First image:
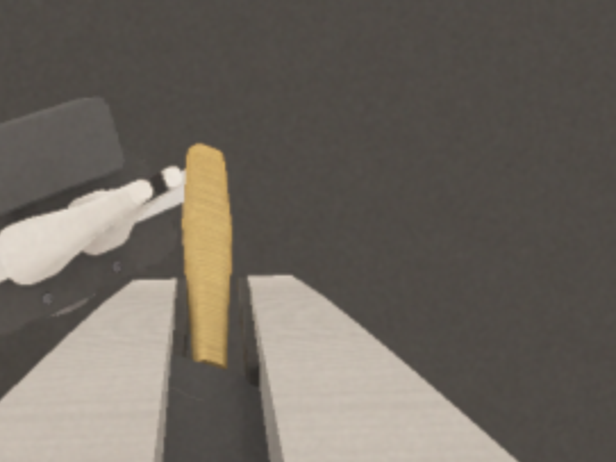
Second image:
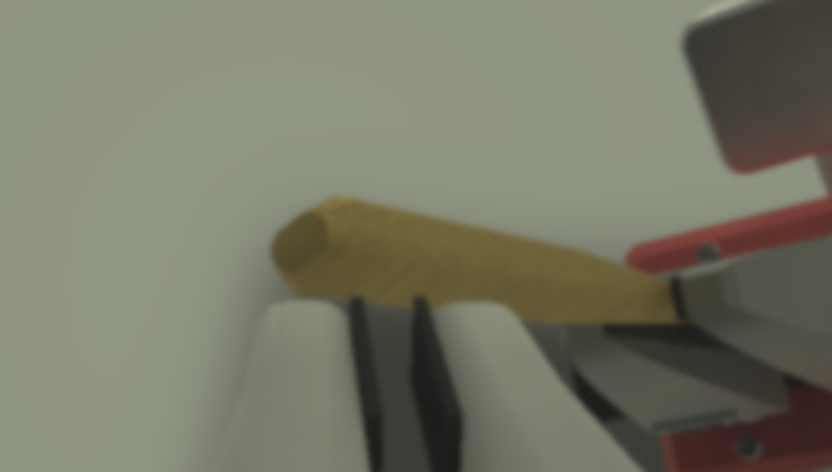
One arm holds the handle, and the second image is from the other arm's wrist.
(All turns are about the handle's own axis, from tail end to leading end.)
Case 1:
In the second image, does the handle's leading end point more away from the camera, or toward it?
toward

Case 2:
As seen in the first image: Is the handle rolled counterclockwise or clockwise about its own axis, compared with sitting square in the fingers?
clockwise

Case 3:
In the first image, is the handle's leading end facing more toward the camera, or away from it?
away

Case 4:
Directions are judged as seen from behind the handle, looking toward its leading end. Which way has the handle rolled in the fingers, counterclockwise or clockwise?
clockwise

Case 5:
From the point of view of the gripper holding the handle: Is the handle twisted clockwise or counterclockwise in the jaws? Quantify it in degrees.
clockwise, 21°
